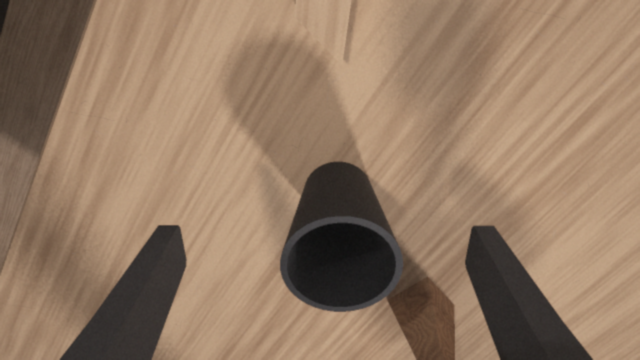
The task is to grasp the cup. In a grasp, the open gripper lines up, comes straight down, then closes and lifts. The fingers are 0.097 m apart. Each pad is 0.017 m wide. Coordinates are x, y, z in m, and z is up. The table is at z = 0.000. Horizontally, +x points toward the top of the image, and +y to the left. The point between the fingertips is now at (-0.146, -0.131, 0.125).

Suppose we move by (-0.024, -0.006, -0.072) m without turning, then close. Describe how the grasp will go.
It slips out as the fingers close.
